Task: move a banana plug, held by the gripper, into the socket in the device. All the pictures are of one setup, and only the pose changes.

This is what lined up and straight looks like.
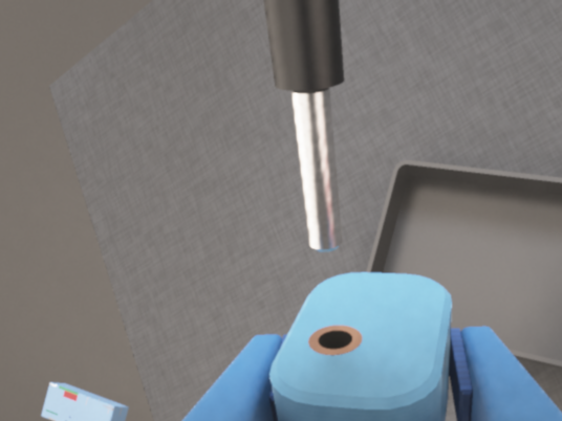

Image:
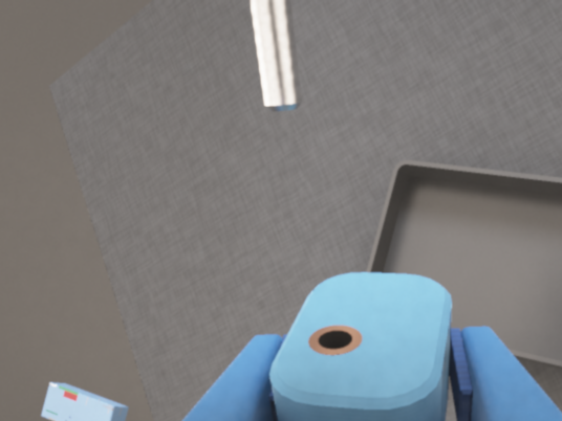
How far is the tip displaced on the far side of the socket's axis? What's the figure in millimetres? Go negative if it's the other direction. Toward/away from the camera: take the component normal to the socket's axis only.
1
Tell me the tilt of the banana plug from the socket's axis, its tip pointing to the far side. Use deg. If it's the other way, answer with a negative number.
-8.7
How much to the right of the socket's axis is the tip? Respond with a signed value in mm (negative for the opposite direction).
-3

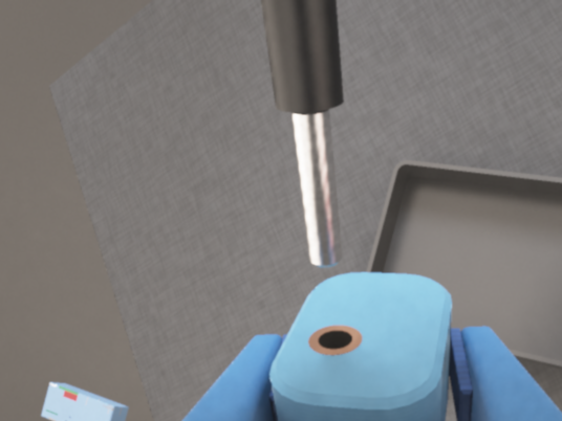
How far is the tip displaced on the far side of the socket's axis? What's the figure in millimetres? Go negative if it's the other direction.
0
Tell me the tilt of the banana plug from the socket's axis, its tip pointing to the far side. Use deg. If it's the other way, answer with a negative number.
-0.2
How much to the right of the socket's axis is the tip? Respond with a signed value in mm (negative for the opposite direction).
0

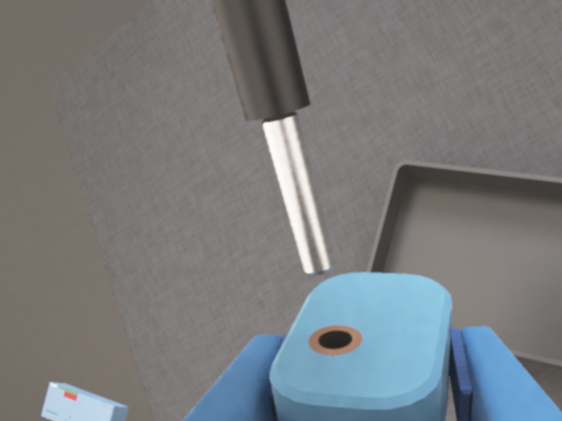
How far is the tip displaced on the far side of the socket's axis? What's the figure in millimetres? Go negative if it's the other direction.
-1
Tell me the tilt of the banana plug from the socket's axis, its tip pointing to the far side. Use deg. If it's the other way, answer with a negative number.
-7.4
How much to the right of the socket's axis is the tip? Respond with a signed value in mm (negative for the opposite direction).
-1

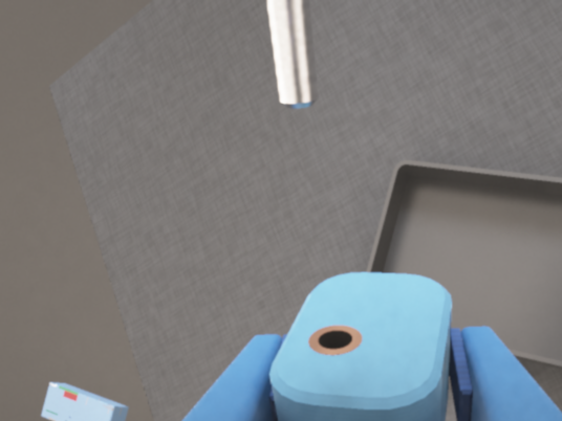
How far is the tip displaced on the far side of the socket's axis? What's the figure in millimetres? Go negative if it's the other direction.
-1
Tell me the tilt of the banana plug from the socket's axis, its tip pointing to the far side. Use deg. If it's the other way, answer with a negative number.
0.0
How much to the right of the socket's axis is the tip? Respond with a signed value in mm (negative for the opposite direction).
-1

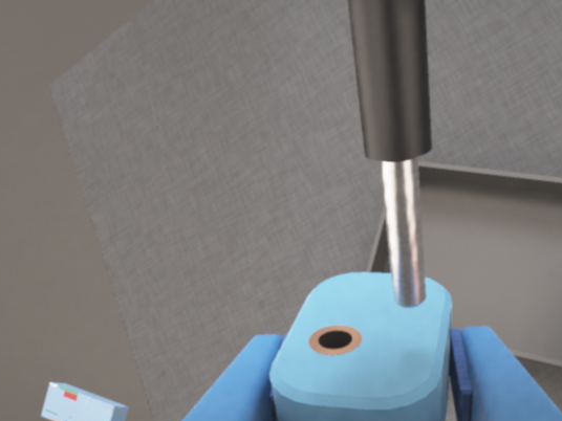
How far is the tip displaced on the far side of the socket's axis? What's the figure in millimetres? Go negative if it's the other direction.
-3
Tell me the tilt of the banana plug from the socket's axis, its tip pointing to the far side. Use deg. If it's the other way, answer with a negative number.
-2.1
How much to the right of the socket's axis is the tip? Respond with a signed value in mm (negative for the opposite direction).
10

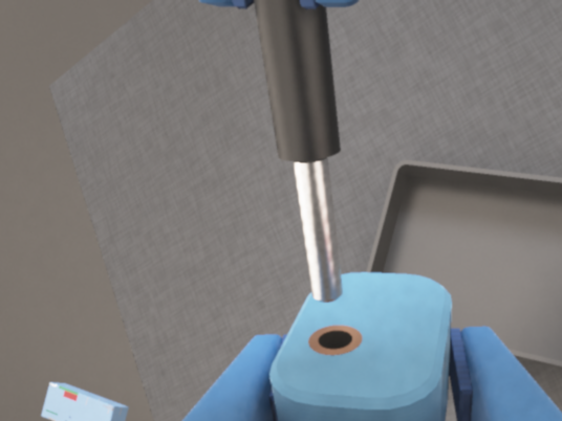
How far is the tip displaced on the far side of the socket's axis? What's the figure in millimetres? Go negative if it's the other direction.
1
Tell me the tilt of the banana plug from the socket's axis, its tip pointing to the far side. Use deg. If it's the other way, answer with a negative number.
-3.9
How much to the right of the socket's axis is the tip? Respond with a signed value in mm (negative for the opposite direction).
0

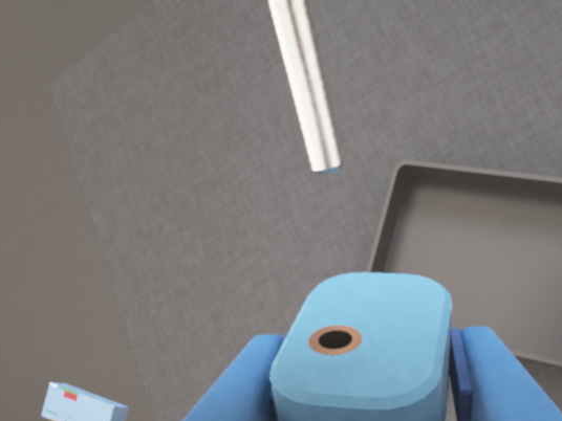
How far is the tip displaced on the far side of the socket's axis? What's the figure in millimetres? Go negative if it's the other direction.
2
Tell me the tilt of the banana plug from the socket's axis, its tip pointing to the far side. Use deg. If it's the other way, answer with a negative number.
-6.8
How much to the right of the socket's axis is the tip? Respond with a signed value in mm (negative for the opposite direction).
1
